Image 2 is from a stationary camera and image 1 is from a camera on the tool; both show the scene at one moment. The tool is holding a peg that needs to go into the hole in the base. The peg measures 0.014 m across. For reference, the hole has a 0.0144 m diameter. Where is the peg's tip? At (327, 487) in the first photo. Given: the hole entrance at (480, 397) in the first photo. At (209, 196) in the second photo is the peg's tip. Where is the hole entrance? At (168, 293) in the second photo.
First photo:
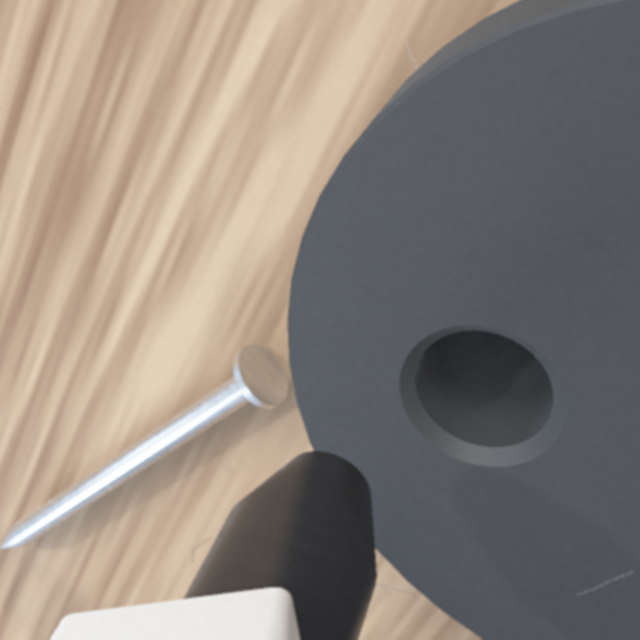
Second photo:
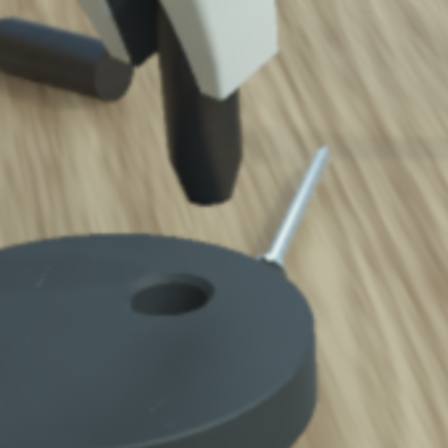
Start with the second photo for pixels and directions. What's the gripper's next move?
Shift the peg 8.9 mm to the left and 8.3 mm nearer to the camera. Then slide it straight in.
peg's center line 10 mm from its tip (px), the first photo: (292, 569)
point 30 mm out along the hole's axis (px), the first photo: (419, 630)
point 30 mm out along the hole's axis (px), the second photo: (155, 141)
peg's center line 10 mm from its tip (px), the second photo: (205, 145)
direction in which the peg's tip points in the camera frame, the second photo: [0.04, 0.87, 0.49]
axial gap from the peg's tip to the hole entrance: 14.9 mm
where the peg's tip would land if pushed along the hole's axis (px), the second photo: (214, 270)
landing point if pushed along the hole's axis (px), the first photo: (368, 396)
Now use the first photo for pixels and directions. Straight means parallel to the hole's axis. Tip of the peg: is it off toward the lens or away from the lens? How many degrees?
Toward the lens, 2°
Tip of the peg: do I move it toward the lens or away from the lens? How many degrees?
Away from the lens, 2°
